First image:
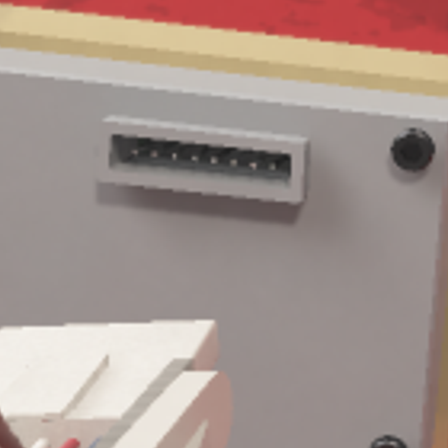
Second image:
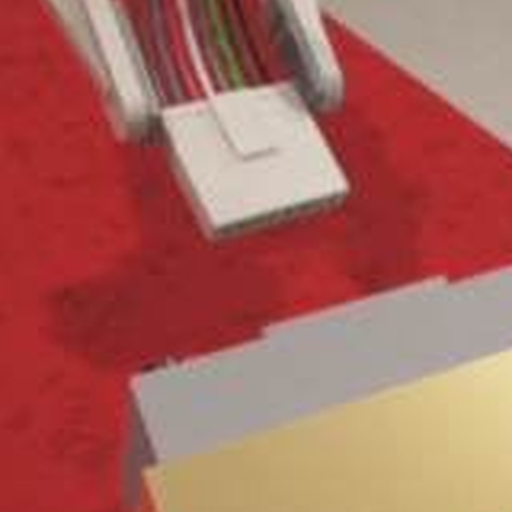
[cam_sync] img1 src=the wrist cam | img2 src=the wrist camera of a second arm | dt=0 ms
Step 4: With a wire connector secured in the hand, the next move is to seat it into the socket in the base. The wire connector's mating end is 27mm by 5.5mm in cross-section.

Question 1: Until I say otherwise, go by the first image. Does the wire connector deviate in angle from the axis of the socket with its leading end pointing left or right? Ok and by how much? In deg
5° left
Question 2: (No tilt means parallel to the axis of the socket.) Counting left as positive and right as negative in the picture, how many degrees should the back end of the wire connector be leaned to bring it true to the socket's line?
5°
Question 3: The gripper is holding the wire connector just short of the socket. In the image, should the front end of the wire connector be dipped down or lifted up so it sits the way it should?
down
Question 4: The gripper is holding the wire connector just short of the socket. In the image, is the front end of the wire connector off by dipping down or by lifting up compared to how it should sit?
up
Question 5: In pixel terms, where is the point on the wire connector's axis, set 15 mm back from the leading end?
[63, 403]
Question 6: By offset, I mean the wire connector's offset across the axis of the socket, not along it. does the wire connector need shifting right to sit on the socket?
yes
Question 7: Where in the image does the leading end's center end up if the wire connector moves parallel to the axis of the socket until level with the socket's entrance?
[190, 268]
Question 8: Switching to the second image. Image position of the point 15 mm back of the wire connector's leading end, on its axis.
[244, 145]
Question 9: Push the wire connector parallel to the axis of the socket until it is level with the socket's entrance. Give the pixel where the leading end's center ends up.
[334, 348]
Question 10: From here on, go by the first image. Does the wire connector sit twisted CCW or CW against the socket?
It sits twisted 7° CCW.
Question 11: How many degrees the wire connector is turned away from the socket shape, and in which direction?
7° counterclockwise
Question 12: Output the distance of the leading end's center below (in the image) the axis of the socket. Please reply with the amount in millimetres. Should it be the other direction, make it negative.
+17.0
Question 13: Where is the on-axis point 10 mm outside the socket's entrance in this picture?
[173, 180]
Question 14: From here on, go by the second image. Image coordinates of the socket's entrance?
[349, 312]
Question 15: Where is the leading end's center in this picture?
[280, 214]
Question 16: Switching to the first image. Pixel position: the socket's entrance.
[200, 162]
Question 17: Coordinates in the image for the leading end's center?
[111, 342]
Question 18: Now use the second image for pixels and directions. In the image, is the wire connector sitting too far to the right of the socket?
No
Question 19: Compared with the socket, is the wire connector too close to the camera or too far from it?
Too far
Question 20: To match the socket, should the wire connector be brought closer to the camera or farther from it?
Closer
